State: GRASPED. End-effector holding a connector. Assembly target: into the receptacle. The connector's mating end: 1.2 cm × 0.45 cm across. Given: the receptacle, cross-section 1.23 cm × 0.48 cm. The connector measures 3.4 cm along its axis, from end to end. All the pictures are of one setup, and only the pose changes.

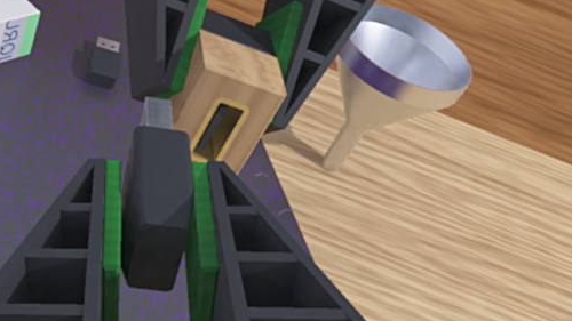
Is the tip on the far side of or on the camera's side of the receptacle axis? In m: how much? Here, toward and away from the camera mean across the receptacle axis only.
Camera's side, 0.0029 m
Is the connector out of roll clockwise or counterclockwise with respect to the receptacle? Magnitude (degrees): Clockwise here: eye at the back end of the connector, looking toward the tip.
Counterclockwise, 12°
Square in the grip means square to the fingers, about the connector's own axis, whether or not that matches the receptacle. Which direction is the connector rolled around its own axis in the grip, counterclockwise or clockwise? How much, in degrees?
Clockwise, 8°
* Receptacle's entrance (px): (216, 132)
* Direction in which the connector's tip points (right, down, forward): [0.00, -0.64, 0.77]

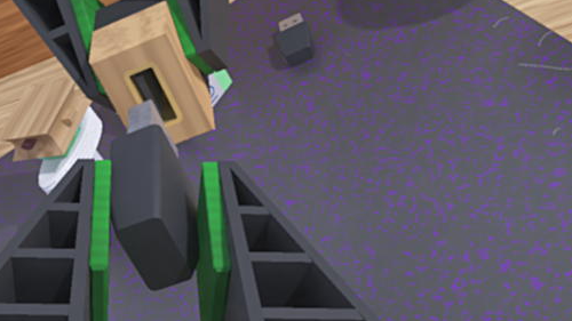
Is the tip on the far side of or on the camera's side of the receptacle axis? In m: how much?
Camera's side, 0.0001 m
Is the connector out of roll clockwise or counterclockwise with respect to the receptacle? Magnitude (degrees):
0°
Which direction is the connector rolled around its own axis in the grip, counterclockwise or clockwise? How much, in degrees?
Counterclockwise, 27°
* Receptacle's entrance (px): (153, 97)
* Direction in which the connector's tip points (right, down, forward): [0.01, -0.61, 0.79]

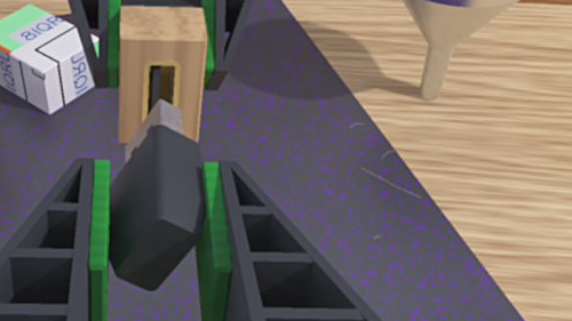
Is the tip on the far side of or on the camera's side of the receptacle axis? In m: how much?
Far side, 0.0004 m
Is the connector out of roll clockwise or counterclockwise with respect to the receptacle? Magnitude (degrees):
Clockwise, 29°
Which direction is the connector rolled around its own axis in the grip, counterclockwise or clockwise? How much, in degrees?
Clockwise, 29°
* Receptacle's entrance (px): (160, 94)
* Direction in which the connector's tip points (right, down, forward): [0.00, -0.62, 0.78]
